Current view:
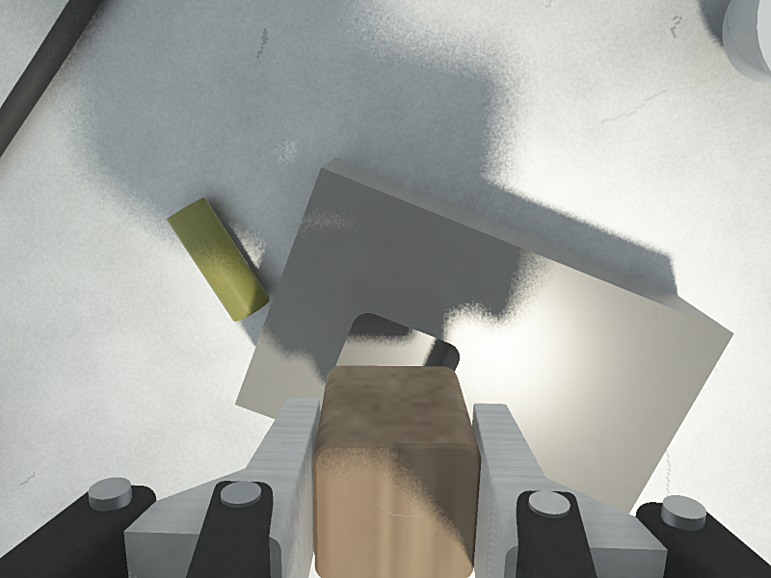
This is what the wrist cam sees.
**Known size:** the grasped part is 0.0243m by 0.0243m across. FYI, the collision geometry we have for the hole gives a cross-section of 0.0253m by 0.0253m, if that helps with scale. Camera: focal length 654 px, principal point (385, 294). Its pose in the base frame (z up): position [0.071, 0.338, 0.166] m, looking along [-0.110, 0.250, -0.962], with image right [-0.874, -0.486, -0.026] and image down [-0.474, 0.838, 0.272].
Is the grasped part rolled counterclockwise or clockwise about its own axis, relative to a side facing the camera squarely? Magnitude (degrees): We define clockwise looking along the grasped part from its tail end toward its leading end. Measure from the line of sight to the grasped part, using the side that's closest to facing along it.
clockwise, 4°
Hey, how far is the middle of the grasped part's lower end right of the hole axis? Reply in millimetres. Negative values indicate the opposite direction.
0
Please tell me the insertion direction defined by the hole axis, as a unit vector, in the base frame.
[0.00, 0.00, -1.00]
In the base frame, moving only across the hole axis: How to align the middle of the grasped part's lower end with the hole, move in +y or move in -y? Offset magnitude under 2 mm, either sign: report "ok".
ok
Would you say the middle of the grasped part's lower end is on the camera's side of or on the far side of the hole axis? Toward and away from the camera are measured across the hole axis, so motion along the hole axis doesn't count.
camera's side
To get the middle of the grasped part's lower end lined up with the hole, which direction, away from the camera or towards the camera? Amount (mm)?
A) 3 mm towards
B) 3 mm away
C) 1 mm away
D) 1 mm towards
C
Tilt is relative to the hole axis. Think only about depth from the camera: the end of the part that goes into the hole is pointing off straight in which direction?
Toward the camera
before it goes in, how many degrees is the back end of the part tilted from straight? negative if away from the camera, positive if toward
-2°
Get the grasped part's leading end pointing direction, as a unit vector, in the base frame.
[0.05, 0.00, -1.00]
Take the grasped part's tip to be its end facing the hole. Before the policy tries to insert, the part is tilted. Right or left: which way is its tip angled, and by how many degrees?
Left, 3 degrees
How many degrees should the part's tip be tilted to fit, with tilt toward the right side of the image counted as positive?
3°
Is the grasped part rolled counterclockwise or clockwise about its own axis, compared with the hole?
counterclockwise
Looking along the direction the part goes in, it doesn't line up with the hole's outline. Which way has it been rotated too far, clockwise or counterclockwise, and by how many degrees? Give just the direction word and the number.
counterclockwise 21
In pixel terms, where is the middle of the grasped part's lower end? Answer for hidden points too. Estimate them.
(391, 424)
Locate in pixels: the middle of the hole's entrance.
(391, 378)
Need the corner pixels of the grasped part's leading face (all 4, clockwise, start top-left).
(328, 366), (455, 368), (449, 478), (329, 477)
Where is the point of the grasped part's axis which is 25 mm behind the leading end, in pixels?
(395, 504)
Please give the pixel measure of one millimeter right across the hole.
4.4
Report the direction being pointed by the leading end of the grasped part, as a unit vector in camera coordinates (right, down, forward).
[-0.02, -0.30, 0.95]
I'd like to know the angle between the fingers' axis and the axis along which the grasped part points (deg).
3°
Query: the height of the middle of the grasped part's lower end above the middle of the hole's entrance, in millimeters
25 mm
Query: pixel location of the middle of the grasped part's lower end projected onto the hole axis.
(388, 429)
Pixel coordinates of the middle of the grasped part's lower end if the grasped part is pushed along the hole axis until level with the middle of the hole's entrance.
(393, 373)
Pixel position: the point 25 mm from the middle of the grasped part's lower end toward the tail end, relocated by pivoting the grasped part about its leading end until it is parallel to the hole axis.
(388, 500)
